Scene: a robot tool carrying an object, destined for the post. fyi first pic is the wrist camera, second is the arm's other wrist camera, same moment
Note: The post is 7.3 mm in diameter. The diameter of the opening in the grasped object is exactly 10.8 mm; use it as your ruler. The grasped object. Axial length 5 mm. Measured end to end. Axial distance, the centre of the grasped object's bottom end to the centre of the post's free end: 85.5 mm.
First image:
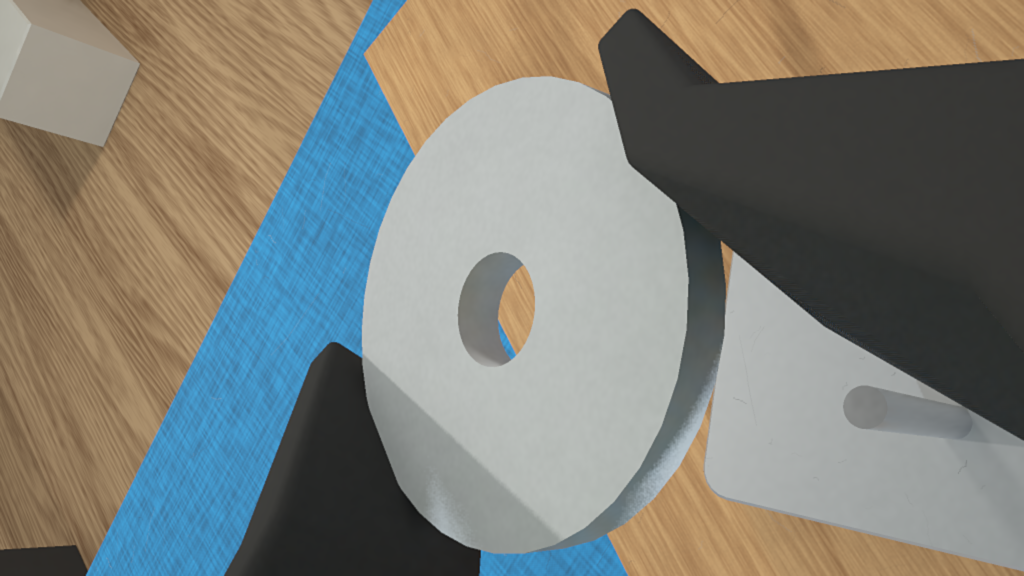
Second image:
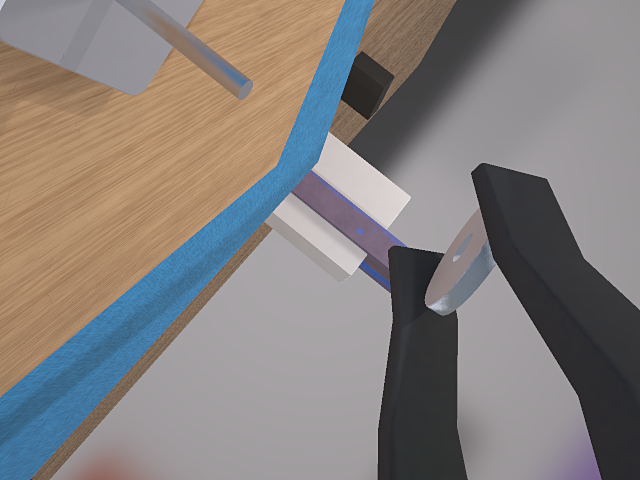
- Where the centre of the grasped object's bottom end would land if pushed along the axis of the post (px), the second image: (256, 83)
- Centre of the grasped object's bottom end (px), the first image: (535, 314)
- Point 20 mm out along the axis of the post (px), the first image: (820, 399)
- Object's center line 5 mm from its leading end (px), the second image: (476, 255)
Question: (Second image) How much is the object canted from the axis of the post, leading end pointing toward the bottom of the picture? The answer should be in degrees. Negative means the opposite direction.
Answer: 7.4
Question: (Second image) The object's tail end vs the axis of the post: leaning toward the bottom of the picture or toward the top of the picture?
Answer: Up
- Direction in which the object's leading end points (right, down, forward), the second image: [-0.84, -0.53, 0.11]
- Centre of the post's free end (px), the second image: (245, 90)
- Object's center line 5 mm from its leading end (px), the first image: (497, 309)
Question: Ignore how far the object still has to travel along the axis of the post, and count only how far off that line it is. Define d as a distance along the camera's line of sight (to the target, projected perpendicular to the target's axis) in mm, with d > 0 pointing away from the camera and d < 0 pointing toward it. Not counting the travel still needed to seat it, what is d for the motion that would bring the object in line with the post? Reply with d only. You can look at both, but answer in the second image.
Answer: -3.6
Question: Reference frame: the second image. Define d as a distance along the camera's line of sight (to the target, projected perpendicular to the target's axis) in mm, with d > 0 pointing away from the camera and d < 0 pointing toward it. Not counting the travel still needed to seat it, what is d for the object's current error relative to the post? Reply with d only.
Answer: 3.6
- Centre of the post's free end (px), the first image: (864, 407)
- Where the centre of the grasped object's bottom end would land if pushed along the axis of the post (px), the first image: (844, 382)
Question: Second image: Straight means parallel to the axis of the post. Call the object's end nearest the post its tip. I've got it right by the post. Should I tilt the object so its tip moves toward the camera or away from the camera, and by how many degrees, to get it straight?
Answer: Tip toward the camera, 2.9°
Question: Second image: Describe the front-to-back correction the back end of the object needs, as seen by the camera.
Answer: Leaning away from the camera
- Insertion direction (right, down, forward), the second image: [-0.78, -0.63, 0.04]
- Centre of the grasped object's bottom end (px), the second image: (462, 247)
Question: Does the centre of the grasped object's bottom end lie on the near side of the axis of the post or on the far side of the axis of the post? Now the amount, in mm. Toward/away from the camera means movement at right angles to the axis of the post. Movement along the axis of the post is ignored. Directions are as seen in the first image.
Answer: 4.0 mm to the far side
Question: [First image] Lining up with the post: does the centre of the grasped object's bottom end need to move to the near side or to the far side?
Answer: Near side
